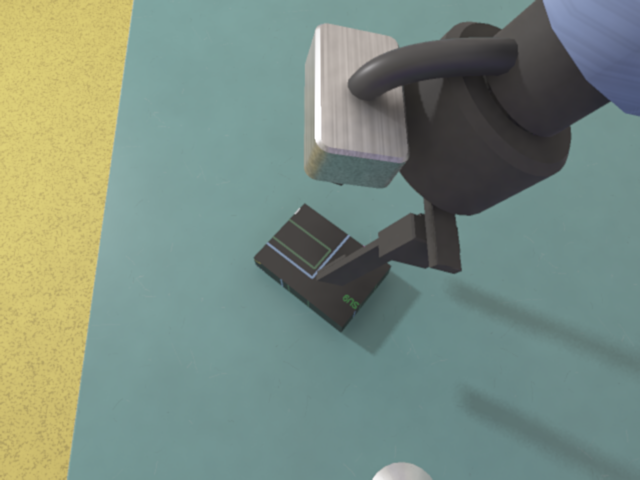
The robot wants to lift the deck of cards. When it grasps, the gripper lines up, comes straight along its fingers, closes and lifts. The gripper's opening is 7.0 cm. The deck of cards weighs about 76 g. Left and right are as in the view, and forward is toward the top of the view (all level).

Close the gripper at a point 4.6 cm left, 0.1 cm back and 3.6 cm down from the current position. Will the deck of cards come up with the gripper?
No.
